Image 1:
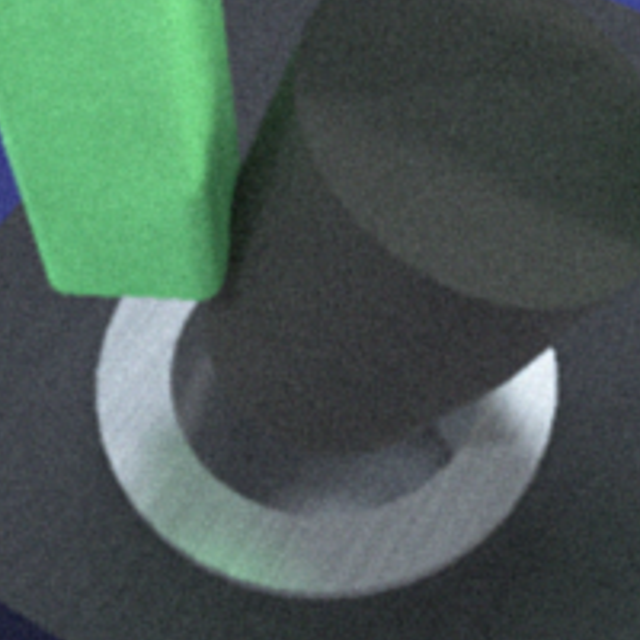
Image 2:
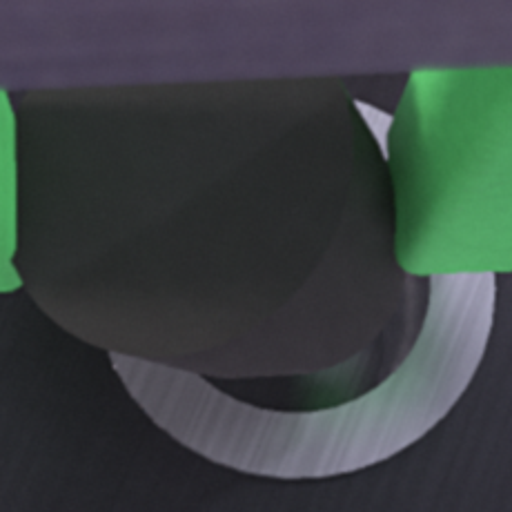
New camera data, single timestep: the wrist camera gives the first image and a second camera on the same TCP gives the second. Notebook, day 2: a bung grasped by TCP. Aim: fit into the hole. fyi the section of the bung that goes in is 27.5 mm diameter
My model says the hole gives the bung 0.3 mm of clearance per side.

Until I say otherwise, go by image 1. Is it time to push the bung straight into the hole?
Not yet. Tilt the bung's back end 21° left and 3° to the far side, pivoting on its bottom. Then slide it straight in.
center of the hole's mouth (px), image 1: (327, 368)
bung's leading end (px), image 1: (327, 335)
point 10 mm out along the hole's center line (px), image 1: (324, 310)
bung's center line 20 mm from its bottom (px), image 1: (416, 219)
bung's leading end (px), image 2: (295, 263)
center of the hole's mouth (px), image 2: (292, 276)
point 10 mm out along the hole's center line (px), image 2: (300, 251)
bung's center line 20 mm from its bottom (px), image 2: (226, 212)
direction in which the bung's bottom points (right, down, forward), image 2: [0.42, 0.21, 0.88]
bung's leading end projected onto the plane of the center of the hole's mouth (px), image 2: (291, 277)
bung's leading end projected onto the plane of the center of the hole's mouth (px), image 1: (329, 367)
